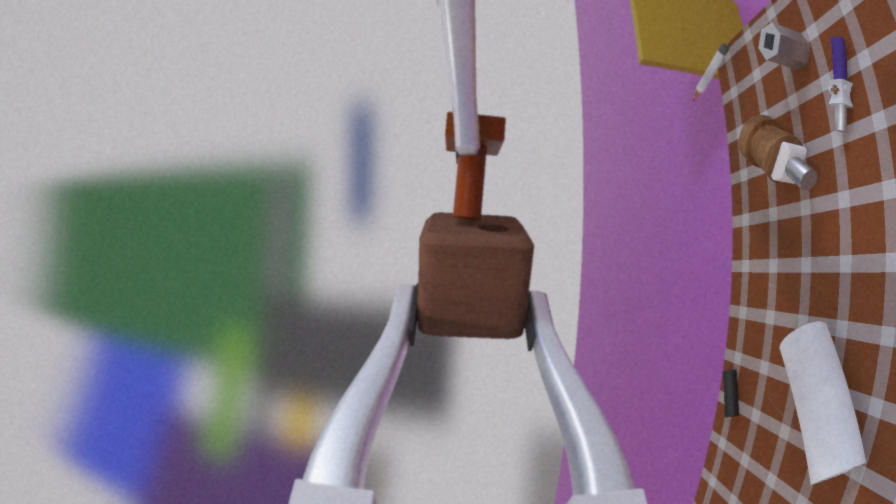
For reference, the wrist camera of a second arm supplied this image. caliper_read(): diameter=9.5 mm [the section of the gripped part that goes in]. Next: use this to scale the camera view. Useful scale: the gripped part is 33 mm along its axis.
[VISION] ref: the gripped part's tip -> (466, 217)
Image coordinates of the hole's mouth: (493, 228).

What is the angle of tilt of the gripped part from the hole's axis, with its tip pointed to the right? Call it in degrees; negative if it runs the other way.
-1.3
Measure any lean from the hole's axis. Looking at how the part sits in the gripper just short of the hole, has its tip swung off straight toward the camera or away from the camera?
Its tip has swung 18.6° toward the camera.
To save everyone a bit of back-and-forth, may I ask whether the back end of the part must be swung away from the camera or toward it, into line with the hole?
Toward
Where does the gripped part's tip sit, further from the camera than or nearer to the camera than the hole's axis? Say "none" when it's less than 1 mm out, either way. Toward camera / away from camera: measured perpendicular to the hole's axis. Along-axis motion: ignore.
further
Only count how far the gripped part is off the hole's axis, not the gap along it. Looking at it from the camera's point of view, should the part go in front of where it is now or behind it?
front
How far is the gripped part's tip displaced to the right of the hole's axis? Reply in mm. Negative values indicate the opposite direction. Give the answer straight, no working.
-8.8
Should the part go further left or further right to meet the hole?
right
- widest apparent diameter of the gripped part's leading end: 29 px
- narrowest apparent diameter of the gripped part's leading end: 3 px
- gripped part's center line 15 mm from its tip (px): (470, 173)
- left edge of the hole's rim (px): (477, 227)
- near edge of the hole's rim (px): (493, 232)
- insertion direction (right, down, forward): [-0.04, 0.95, 0.30]
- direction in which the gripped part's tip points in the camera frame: [-0.09, 1.00, -0.01]
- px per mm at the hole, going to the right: 3.1
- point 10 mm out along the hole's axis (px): (495, 197)
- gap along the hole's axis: 1.9 mm
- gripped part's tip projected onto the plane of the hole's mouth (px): (466, 223)
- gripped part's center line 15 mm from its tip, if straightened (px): (469, 172)
